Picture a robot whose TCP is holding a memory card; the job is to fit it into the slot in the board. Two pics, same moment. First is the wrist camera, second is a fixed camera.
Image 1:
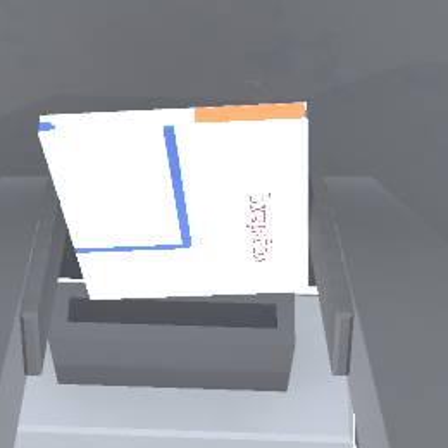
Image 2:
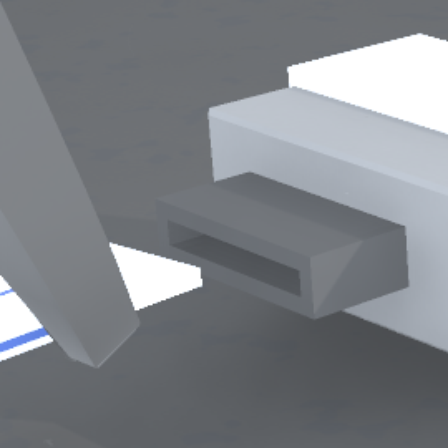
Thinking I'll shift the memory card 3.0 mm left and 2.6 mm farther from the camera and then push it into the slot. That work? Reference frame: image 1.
Not yet. Tilt the memory card's rear end 5° right, pivoting on its leading end. Roll it 2° clockwise, as seen from its rear end. Then make that move, and slide it straight in.
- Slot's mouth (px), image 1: [172, 312]
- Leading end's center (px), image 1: [198, 288]
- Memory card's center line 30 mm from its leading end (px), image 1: [174, 130]
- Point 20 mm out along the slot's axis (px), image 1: [170, 228]
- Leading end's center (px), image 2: [131, 256]
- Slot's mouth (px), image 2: [232, 257]
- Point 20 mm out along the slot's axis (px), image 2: [82, 304]
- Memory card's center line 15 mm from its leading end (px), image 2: [20, 295]
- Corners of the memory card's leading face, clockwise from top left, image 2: [63, 229], [200, 267], [203, 285], [65, 246]
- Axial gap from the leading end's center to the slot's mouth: 11.3 mm
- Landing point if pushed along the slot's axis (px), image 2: [214, 231]
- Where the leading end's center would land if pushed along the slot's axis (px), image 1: [197, 332]

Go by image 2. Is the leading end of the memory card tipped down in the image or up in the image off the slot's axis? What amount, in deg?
Up, 2°

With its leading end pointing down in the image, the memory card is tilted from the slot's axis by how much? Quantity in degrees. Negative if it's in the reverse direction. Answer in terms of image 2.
-2

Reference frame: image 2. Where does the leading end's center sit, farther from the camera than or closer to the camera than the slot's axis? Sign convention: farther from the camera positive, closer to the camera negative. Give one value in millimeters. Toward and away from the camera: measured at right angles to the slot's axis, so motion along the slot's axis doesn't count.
+1.9

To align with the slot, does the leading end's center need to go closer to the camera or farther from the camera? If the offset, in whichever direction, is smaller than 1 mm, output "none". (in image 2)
Closer

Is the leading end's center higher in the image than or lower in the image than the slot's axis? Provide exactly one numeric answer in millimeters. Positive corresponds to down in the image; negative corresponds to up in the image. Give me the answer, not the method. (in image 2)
-3.5

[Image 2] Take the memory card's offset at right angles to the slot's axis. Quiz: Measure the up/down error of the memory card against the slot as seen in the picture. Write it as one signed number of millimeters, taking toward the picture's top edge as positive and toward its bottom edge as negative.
+3.5 mm
